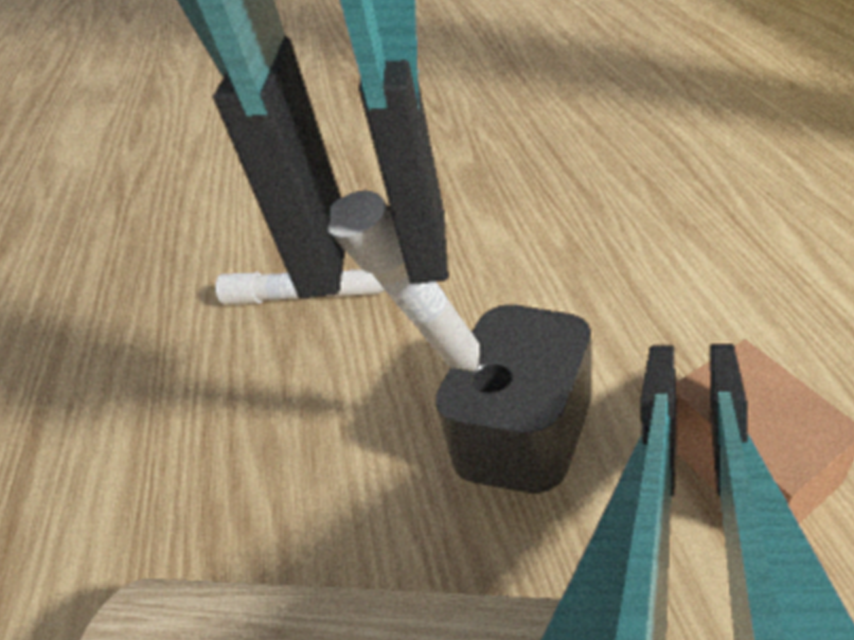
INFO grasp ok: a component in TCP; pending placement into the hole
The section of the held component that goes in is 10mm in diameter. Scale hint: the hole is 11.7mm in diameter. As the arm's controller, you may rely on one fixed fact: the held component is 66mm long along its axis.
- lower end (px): (473, 366)
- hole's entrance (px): (491, 377)
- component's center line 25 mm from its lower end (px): (438, 321)
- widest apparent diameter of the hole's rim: 41 px
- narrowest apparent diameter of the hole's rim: 28 px
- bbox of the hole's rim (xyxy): [471, 363, 512, 392]

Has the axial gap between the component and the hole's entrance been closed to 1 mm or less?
no
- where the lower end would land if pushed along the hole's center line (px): (476, 386)

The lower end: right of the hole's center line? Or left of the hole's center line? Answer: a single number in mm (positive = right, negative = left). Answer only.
-4.7

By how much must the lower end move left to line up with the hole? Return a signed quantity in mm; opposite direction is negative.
-4.7

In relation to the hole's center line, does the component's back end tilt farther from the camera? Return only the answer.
no

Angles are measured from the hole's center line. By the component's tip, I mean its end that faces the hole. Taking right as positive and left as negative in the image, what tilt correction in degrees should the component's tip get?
-13.8°

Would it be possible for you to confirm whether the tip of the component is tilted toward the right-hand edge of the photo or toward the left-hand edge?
It is tilted toward the right-hand edge.

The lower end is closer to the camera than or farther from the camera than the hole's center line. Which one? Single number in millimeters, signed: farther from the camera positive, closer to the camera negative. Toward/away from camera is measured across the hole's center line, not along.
-2.2
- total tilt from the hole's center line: 18.3°
